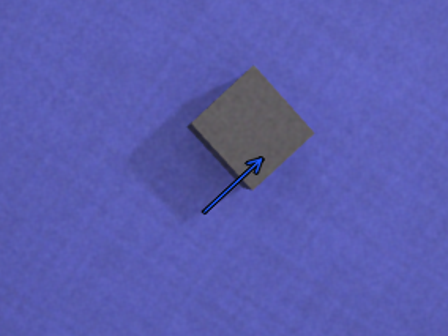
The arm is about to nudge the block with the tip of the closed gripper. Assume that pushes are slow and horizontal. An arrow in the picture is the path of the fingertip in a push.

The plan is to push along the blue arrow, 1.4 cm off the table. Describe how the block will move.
It slides, and turns counterclockwise by about 40° (seen from above).
